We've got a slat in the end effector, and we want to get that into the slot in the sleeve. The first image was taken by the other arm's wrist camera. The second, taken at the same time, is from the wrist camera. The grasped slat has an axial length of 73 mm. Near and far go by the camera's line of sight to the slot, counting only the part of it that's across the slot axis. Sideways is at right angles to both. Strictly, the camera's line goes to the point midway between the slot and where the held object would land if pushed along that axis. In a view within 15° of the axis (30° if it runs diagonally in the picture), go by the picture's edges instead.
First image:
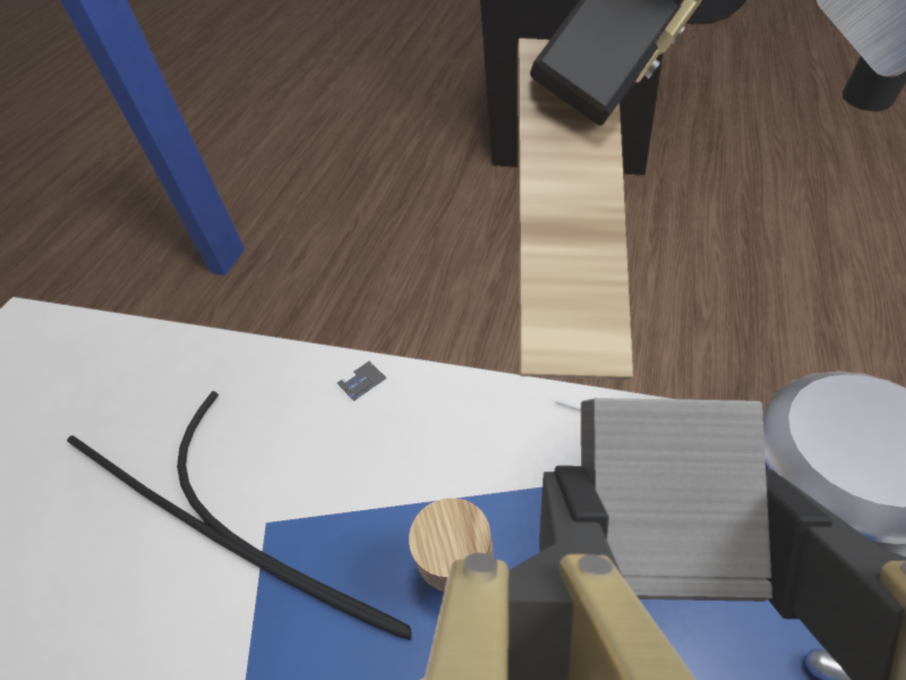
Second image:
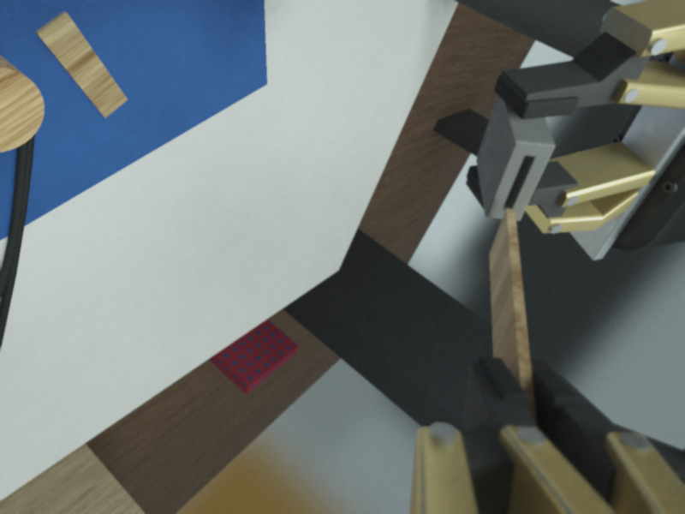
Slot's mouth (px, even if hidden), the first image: x=666, y=400
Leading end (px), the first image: x=575, y=377
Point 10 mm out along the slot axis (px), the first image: x=665, y=348
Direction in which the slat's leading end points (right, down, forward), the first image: [-0.02, 0.97, -0.23]
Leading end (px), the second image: x=501, y=232
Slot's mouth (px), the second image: x=517, y=184
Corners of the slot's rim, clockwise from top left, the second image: x=524, y=155, x=535, y=156, x=511, y=211, x=501, y=210
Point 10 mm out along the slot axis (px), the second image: x=523, y=205
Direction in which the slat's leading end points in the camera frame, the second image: [0.19, -0.72, 0.67]
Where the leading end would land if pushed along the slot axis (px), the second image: x=499, y=224
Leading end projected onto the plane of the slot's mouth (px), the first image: x=575, y=398
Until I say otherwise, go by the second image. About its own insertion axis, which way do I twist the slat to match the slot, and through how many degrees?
Clockwise, through 2 degrees.
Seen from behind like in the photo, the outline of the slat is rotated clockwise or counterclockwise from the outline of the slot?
counterclockwise
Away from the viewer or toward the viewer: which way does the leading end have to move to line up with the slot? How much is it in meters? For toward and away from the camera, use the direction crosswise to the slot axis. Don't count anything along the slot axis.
Toward, 0.0151 m
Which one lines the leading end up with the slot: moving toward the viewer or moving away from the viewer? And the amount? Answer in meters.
Toward, 0.0151 m
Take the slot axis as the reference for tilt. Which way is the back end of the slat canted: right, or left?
It's canted left.
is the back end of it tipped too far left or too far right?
left
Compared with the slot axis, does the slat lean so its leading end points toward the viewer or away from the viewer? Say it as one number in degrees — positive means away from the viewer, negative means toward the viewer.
2
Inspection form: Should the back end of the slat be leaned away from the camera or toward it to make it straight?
The back end should be leaned 2° away from the camera.
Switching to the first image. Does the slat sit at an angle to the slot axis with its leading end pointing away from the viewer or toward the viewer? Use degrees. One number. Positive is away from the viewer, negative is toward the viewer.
-5
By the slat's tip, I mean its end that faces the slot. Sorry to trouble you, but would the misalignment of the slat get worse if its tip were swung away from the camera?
No
